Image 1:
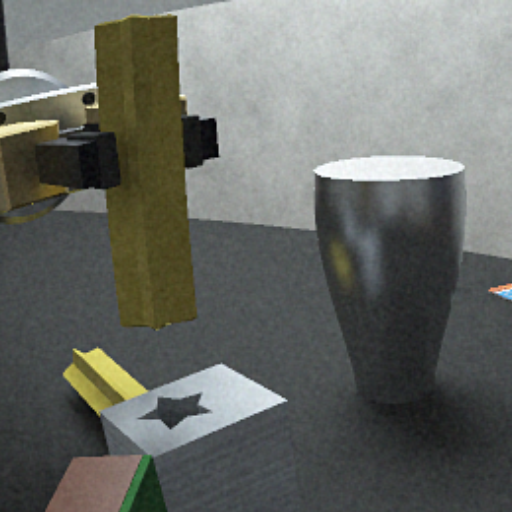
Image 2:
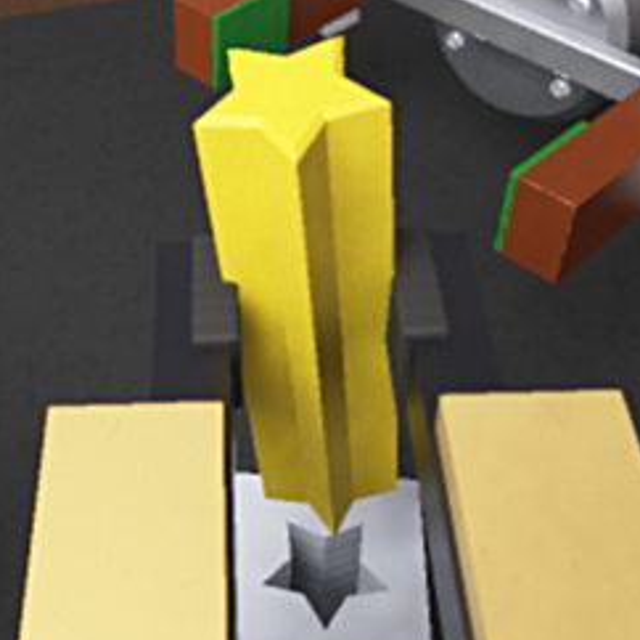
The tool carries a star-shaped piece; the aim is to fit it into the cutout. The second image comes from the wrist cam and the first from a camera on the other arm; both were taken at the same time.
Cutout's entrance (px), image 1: [176, 409]
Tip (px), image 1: [160, 321]
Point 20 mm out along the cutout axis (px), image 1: [164, 348]
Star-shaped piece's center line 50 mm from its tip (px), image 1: [143, 144]
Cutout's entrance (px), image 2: [325, 568]
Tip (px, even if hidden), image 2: [329, 478]
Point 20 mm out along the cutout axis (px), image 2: [327, 508]
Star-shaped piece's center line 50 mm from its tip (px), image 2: [309, 286]
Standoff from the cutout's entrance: 29 mm
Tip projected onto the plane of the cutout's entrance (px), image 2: [325, 567]
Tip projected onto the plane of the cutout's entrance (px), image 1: [176, 409]

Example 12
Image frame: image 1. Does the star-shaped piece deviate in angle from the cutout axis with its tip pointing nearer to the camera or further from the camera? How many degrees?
Nearer, 6°

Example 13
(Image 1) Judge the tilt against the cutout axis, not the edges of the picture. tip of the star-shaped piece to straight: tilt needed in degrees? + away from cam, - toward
+6°

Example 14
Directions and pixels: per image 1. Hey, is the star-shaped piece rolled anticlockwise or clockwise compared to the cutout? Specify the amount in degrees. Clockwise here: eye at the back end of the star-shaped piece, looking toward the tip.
Anticlockwise, 4°

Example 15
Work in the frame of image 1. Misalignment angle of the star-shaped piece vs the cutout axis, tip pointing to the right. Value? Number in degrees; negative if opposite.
-3
